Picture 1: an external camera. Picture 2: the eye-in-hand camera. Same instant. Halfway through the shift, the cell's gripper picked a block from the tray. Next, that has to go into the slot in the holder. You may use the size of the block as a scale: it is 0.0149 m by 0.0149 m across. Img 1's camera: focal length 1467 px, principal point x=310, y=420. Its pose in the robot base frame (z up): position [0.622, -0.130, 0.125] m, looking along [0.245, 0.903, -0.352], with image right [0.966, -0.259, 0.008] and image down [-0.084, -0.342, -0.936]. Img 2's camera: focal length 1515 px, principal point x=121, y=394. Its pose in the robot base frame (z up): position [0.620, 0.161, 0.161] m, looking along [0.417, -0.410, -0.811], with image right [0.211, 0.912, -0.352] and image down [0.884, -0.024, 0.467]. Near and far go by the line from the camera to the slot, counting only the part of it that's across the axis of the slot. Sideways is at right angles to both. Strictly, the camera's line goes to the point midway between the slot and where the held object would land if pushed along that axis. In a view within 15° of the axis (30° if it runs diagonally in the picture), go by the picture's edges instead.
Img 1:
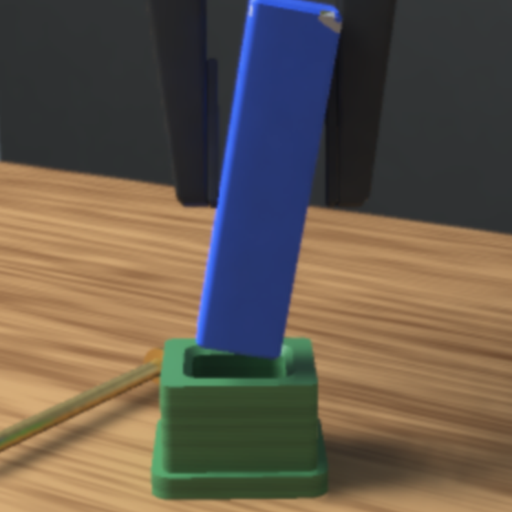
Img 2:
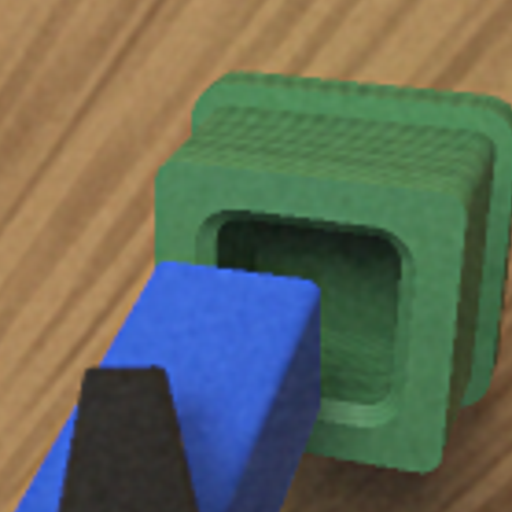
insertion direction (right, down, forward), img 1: [-0.01, 0.94, 0.35]
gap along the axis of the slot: 5 mm
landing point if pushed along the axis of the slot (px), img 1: x=238, y=367
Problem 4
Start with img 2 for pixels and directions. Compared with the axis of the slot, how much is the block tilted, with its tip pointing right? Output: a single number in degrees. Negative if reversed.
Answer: -5
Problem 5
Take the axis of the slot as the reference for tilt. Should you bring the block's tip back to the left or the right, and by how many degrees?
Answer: The right, 5°
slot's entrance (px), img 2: x=299, y=320
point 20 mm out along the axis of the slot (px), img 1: x=237, y=253
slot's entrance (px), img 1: x=238, y=360
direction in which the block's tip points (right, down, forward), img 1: [-0.18, 0.93, 0.33]
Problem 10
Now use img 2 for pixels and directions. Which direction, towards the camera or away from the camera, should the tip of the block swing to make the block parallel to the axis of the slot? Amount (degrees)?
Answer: away, 9°
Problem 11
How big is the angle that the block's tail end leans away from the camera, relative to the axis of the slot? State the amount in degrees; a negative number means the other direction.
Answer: 9
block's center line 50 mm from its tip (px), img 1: x=286, y=60
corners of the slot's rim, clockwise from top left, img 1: x=192, y=346, x=283, y=346, x=287, y=375, x=190, y=376
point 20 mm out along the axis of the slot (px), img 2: x=235, y=427
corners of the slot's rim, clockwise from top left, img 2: x=211, y=221, x=400, y=246, x=386, y=417, x=209, y=387
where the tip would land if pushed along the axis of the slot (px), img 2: x=255, y=312
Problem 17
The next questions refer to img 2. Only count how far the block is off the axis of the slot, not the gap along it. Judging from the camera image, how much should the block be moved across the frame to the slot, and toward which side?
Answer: 4 mm toward the right
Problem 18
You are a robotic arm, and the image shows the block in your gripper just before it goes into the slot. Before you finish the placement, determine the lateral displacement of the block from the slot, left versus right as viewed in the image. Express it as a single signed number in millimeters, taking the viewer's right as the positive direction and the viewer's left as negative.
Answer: -4 mm
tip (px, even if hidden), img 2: x=241, y=335
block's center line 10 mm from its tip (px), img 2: x=207, y=404
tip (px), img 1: x=237, y=342
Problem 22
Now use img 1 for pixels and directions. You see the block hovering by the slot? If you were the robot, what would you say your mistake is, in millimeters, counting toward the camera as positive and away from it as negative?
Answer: +4 mm
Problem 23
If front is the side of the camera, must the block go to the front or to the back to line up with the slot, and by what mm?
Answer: To the back, 4 mm.
